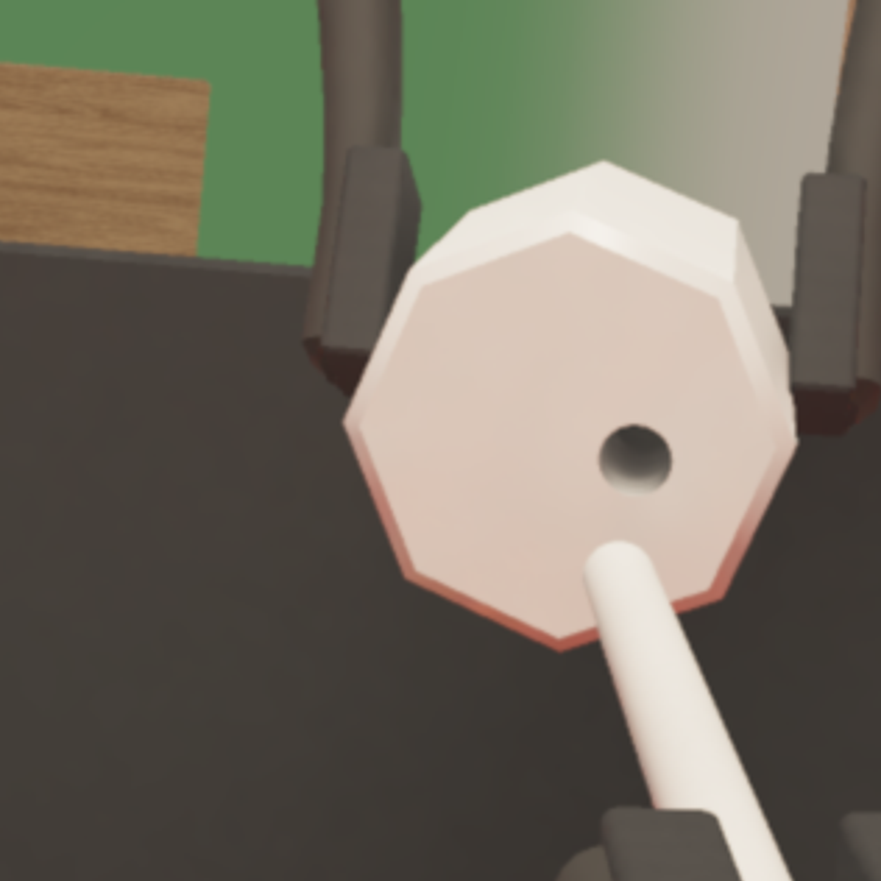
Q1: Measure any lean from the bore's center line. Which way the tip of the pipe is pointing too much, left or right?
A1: It points too much to the left.
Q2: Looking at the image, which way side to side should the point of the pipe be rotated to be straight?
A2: Right
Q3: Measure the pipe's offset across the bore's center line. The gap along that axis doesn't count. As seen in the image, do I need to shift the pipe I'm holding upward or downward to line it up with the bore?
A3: upward
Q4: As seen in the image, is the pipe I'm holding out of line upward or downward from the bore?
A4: downward
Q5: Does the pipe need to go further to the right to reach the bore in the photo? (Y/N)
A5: Y
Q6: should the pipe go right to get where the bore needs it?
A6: yes
